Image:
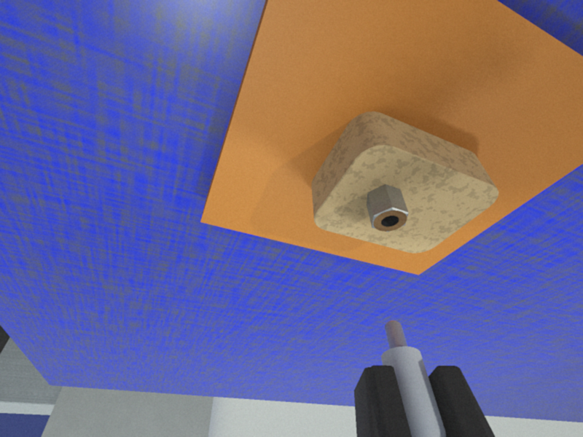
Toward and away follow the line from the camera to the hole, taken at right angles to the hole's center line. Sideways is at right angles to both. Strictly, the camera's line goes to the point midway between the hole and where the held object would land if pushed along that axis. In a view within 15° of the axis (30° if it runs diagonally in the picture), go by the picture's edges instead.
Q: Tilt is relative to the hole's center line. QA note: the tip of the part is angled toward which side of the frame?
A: Left
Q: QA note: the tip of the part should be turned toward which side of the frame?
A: Right
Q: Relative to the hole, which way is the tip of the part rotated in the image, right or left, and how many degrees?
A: Left, 2 degrees
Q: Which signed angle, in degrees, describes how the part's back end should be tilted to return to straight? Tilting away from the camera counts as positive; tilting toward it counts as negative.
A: +9°
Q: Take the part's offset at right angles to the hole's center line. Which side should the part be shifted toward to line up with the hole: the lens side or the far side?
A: the lens side
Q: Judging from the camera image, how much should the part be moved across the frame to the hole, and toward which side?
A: 7 mm toward the right
